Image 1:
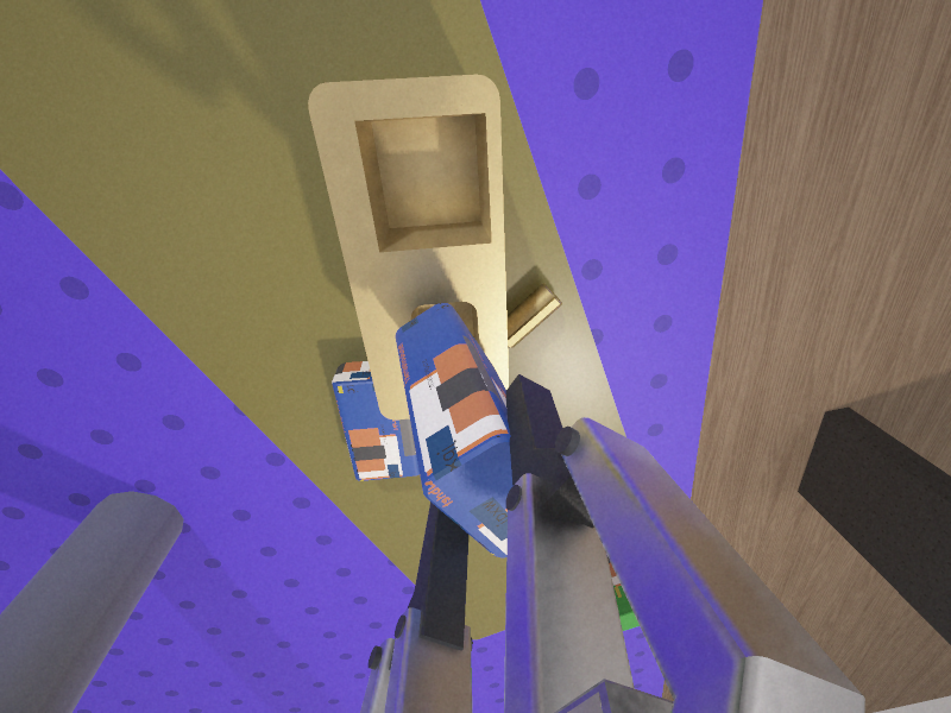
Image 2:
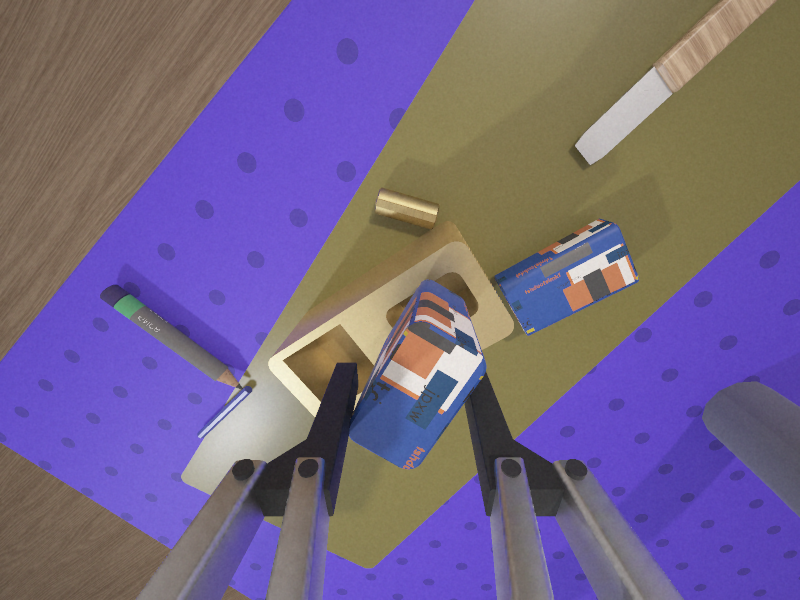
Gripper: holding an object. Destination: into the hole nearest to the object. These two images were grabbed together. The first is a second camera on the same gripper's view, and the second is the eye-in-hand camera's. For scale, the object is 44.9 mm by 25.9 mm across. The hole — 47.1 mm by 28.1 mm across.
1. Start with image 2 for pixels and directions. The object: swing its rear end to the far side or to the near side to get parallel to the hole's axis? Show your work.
Tip at (423, 325)
50 mm back along its center line: (418, 363)
If it were straight, that would be at (424, 382)
The difference has a component of 17.8 px to the near side
At about 2.26 px/mm, that's 17.8 / 2.26 = 7.9 mm
Its rear end leans asin(7.9 / 50) = 9° that way, so its tip points to the far side
Answer: far side
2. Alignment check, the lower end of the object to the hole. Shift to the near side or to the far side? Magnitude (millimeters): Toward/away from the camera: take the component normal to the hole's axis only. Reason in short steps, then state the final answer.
Image 2: tip at (423, 325), hole at (431, 311)
Image 1: tip at (448, 354), hole at (448, 352)
Let g be the gap along the axis, d the offset away from image 2's camera, and s the offset to the right in image 2
s ≈ -4.4 mm
In image 2 it looks 6.7 mm out along the axis: 0.4 g + 0.92 d + 0.03 s = 6.7
In image 1 it looks 0.8 mm out along the axis: 0.48 g - 0.42 d + 0.77 s = 0.8
Solving: g = 11.0 mm, d = 2.6 mm
Answer: 2.6 mm to the near side
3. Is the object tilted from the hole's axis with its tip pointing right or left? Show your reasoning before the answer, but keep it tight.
Tip at (423, 325)
50 mm back along its center line: (418, 363)
If it were straight, that would be at (424, 382)
The difference has a component of 5.0 px left
At about 2.66 px/mm, that's 5.0 / 2.66 = 1.9 mm
Its rear end leans asin(1.9 / 50) = 2° that way, so its tip points right
Answer: right
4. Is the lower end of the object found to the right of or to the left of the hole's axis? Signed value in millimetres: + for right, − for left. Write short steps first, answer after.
Tip at (423, 325), hole at (431, 311)
Gap along the axis ≈ 11.0 mm
Pushed straight in, it lands at (423, 316)
Its miss has a component of 8.2 px left
Scale that way ≈ 1.84 px/mm
Offset = 8.2 / 1.84 = 4.5 mm
Answer: -4.5
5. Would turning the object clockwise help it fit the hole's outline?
Yes.
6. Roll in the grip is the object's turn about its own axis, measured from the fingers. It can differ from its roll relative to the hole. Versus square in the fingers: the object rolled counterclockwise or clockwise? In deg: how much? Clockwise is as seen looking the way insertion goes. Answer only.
30° clockwise
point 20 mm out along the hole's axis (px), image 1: (450, 376)
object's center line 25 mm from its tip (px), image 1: (461, 389)
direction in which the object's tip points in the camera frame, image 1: [-0.27, -0.52, 0.81]
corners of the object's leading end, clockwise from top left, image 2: (425, 277), (466, 302), (422, 369), (383, 346)
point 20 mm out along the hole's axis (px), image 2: (432, 328)
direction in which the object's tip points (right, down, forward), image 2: [0.08, -0.23, 0.97]
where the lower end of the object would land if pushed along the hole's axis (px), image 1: (447, 342)
